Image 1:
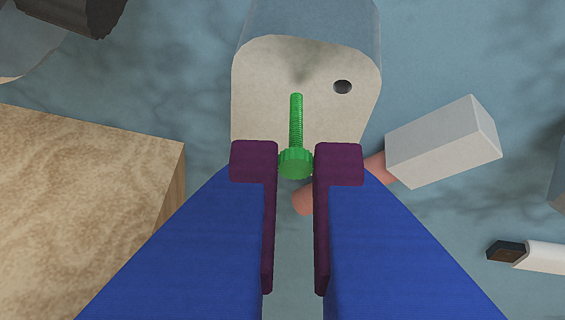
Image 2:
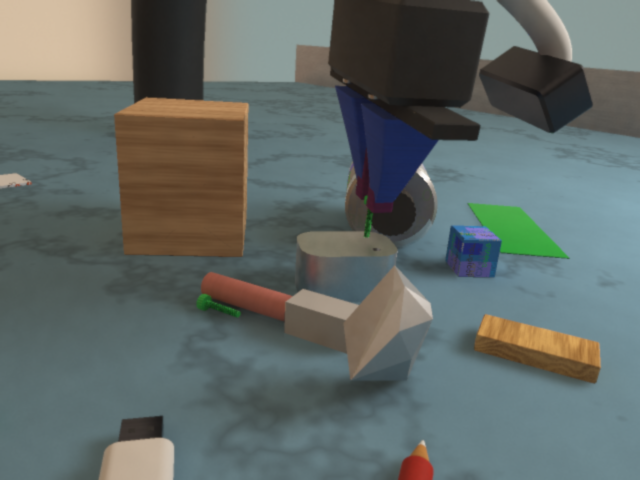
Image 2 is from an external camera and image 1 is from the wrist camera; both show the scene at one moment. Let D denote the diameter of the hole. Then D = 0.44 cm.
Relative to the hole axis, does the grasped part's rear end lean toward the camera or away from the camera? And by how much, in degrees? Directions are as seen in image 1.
0°

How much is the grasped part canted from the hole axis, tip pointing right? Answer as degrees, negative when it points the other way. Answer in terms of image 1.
-6

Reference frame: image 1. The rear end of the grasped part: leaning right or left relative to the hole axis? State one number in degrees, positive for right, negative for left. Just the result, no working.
+6

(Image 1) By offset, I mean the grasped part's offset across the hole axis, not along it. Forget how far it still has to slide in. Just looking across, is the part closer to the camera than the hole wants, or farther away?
farther away

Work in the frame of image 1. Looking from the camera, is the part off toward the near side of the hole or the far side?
Far side
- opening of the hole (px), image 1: [342, 86]
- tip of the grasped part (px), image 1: [296, 96]
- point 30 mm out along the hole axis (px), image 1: [336, 198]
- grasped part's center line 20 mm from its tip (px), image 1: [295, 167]
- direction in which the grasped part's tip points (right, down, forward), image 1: [0.03, -0.79, 0.61]
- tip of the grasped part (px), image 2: [366, 236]
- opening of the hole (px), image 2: [376, 249]
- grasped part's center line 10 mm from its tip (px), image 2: [369, 218]
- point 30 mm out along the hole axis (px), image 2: [382, 189]
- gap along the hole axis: 3.0 mm
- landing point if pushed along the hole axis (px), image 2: [365, 242]
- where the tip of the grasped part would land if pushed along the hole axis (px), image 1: [297, 87]

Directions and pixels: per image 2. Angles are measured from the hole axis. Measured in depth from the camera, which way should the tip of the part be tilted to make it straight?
Toward the camera

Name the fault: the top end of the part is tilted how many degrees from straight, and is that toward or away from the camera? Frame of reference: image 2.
5 degrees toward the camera
